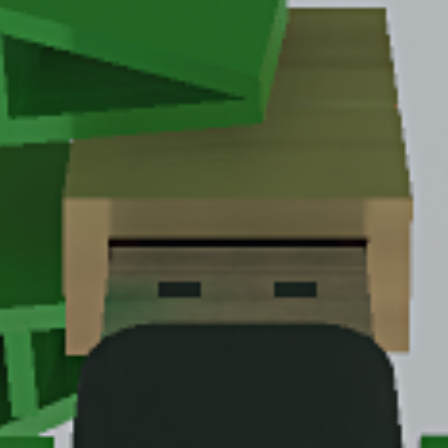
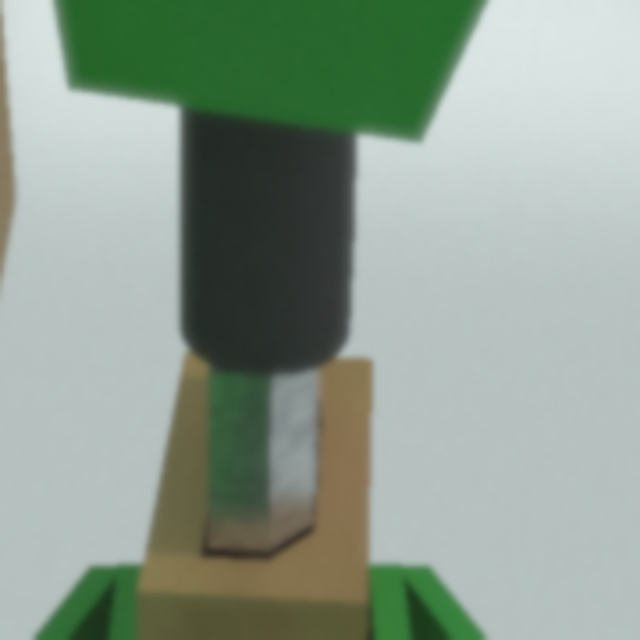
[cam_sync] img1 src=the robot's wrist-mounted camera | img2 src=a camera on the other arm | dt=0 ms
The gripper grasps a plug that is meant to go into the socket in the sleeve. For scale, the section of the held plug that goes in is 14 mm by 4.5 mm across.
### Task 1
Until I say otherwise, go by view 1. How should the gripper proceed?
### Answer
It's lined up and straight, so guide it straight in.
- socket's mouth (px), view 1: (237, 277)
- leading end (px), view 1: (237, 280)
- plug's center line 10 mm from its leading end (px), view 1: (237, 394)
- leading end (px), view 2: (269, 460)
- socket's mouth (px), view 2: (267, 463)
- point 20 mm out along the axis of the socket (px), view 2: (271, 63)
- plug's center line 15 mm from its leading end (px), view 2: (273, 164)
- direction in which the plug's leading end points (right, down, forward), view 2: [-0.01, 0.97, 0.26]
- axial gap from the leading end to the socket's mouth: 0.2 mm
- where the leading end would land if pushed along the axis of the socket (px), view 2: (269, 463)
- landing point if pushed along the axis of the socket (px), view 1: (237, 279)
